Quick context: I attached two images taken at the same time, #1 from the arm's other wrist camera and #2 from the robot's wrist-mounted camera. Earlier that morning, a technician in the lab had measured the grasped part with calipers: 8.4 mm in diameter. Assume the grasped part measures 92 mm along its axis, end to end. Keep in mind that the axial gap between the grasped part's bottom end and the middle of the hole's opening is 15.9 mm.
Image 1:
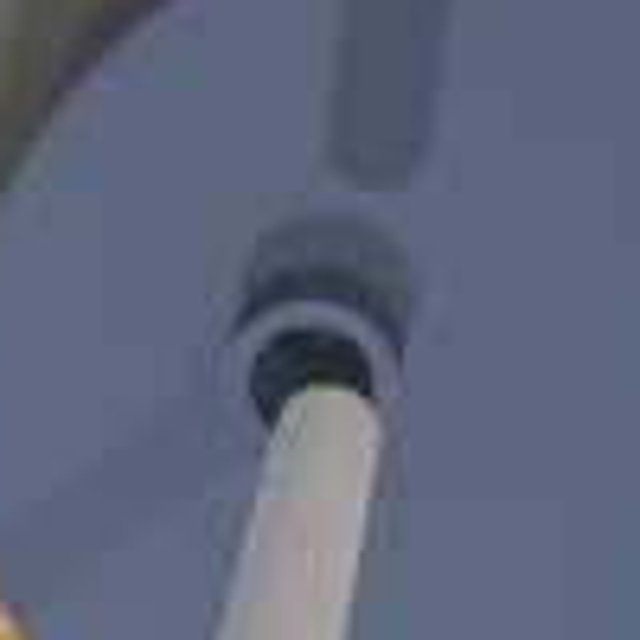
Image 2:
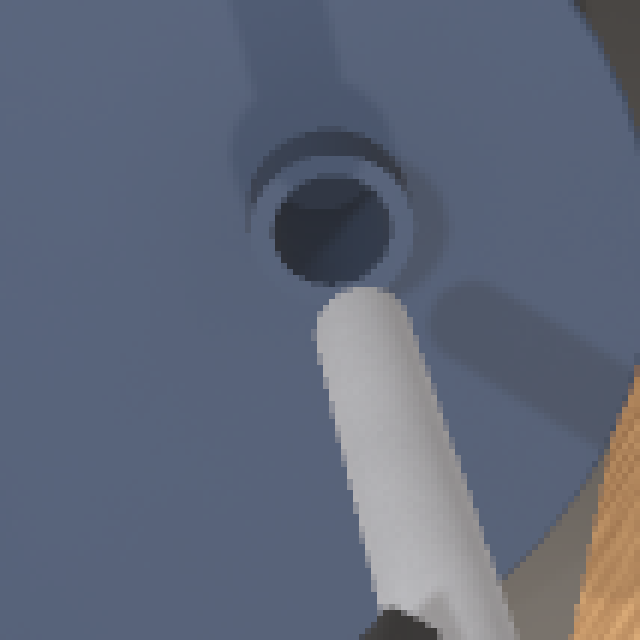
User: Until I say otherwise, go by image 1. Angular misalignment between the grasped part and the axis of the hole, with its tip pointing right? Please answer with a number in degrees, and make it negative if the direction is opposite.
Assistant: 2
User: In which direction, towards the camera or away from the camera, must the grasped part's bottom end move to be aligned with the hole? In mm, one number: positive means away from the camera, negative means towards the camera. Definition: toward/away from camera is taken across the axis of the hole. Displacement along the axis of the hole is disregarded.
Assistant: 3.6
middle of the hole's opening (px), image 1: (311,385)
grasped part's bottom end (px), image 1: (328,434)
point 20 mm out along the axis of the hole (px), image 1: (294,494)
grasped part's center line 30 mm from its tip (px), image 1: (287,615)
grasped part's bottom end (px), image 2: (362,331)
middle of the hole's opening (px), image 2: (332,231)
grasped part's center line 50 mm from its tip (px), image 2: (442,607)
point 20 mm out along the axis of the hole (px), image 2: (344,312)
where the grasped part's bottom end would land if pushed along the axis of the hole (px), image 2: (351,266)
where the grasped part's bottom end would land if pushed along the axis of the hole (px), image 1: (339,350)
